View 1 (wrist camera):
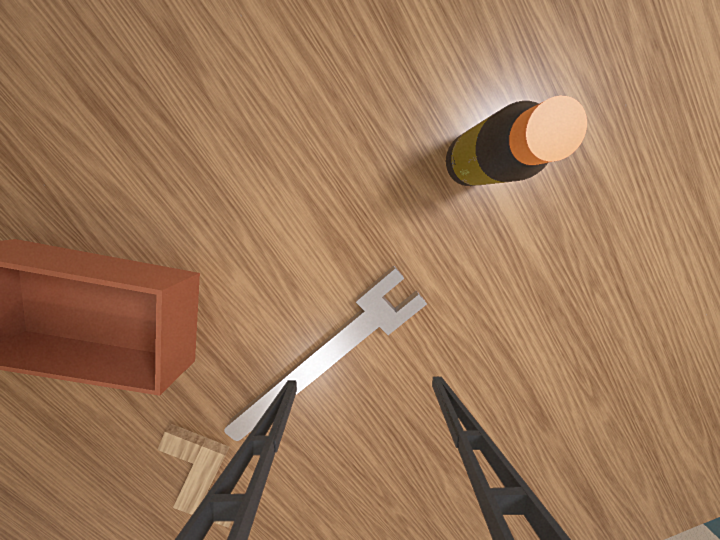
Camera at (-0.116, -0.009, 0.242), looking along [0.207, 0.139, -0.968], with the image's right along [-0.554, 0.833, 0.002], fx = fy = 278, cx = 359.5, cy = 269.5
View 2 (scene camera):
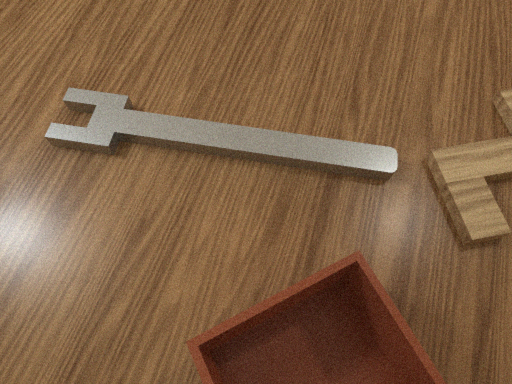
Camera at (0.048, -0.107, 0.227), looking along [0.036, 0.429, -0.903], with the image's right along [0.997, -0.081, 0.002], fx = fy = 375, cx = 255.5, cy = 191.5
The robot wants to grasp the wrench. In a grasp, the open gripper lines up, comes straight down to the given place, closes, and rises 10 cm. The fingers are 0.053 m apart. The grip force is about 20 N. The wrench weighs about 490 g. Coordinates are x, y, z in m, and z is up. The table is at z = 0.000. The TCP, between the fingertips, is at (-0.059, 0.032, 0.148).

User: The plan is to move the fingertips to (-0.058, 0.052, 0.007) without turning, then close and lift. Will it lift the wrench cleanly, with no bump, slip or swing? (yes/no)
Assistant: no
